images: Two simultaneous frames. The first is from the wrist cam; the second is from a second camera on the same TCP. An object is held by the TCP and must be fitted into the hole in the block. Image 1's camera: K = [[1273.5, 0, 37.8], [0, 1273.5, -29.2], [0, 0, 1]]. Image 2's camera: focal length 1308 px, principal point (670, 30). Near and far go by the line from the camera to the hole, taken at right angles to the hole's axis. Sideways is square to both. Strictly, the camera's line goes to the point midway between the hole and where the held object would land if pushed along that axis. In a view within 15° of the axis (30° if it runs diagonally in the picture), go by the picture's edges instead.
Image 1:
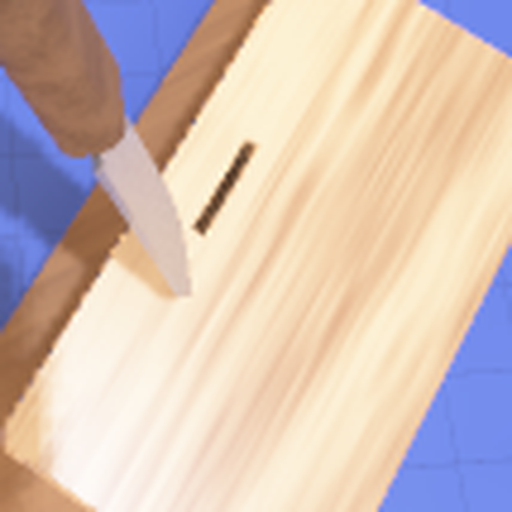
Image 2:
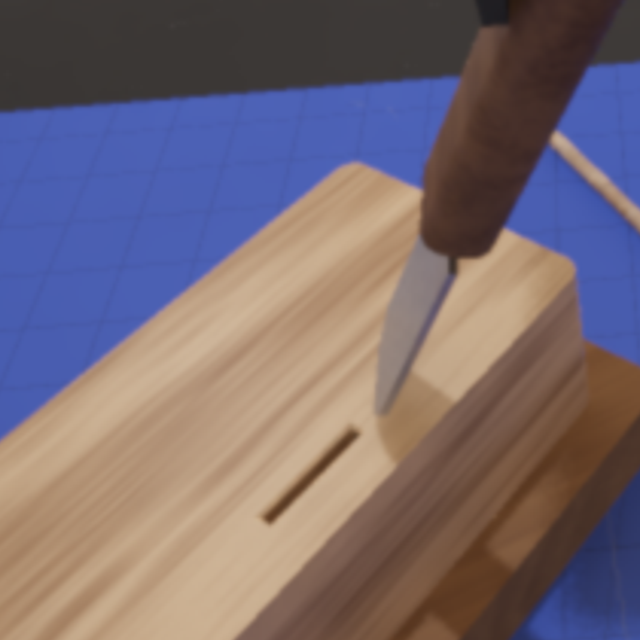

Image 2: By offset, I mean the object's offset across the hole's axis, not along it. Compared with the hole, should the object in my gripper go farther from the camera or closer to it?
It should go closer to the camera.
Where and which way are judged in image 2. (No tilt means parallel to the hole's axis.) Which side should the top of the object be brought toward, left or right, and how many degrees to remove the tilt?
Left, 15°
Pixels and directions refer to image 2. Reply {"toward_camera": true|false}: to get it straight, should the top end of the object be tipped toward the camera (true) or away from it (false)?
{"toward_camera": false}
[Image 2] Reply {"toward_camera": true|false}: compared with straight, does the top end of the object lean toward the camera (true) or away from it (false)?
{"toward_camera": true}
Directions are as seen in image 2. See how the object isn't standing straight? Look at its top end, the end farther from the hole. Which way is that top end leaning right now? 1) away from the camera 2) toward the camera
2
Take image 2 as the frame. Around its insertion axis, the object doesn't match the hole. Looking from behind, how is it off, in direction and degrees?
Counter-clockwise by 39°
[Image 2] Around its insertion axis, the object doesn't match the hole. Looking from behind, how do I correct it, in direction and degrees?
Clockwise by 39°
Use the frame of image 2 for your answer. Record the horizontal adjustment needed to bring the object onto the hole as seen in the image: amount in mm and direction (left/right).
13.6 mm left
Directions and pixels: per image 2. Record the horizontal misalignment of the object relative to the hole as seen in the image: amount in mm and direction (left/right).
13.6 mm right
